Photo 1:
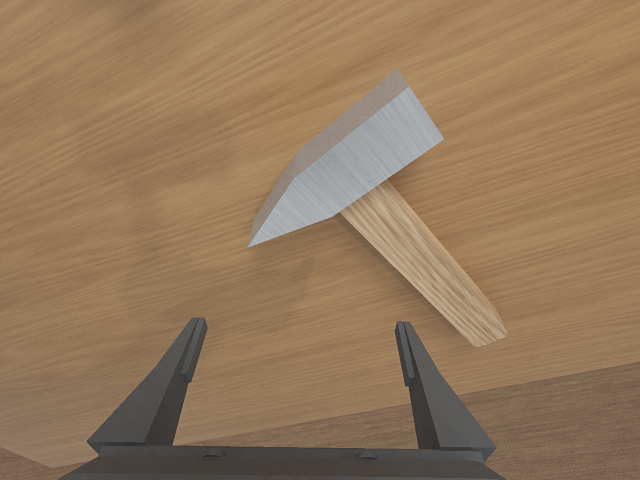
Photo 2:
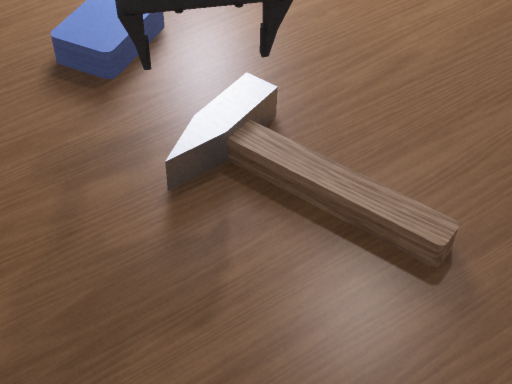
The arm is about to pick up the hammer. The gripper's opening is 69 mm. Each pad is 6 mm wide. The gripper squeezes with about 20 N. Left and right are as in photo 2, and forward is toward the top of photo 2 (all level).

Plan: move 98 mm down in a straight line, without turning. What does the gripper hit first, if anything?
The hammer
